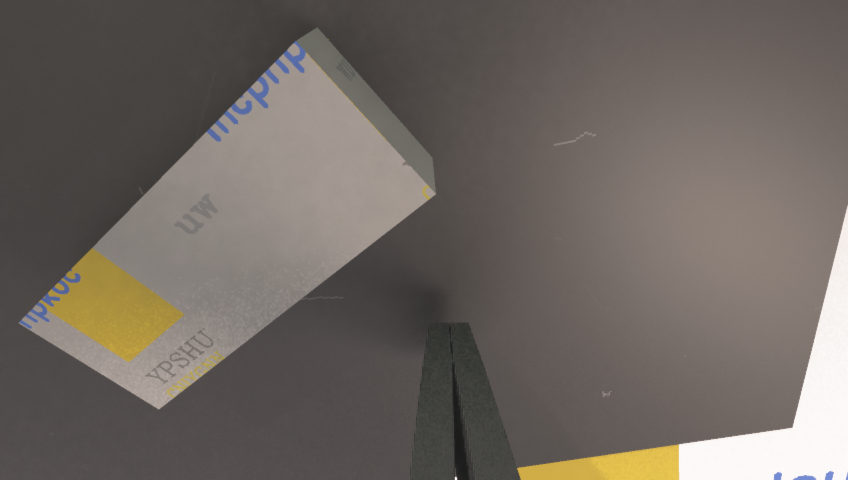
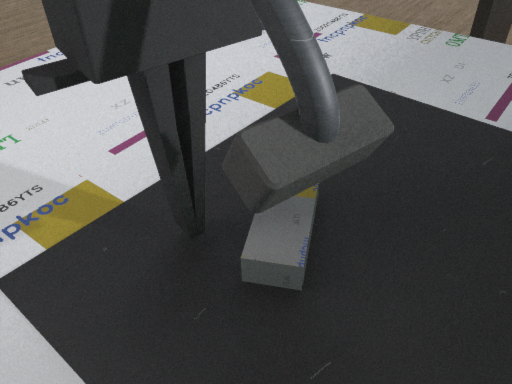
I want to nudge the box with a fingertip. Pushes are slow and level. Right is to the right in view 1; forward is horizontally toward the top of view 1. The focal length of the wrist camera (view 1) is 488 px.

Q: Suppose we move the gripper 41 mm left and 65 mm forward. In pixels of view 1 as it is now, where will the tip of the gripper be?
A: [252, 113]

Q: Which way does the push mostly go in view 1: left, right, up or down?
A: up

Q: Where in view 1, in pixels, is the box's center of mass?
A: [229, 238]

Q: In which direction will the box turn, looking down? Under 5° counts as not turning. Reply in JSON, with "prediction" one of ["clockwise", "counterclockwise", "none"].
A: {"prediction": "counterclockwise"}
